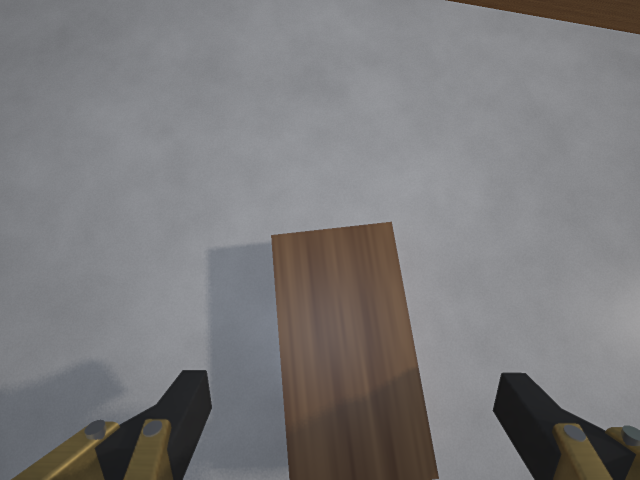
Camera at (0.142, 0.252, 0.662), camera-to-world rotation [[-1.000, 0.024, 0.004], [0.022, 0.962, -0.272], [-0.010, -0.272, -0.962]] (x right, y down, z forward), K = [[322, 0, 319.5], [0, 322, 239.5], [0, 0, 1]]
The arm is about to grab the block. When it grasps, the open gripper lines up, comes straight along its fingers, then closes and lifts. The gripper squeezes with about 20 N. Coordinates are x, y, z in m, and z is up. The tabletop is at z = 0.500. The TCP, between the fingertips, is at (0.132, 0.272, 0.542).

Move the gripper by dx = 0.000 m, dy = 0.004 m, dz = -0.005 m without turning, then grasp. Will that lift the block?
No
